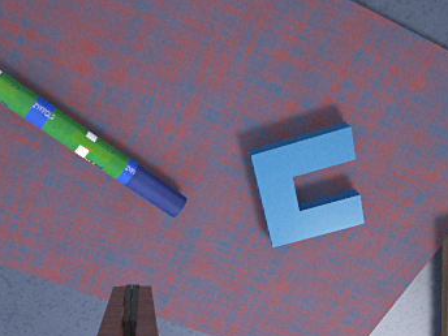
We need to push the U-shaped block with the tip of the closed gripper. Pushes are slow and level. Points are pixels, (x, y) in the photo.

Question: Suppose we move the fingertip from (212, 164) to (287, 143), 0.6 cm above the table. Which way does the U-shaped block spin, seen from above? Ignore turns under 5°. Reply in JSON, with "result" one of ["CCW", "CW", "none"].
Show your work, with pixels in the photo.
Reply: In the photo, it goes mostly right.
The center of mass is at (302, 188).
The push's line passes above the center of mass.
Pushing right, above the center of mass, turns it clockwise.
Answer: {"result": "CW"}
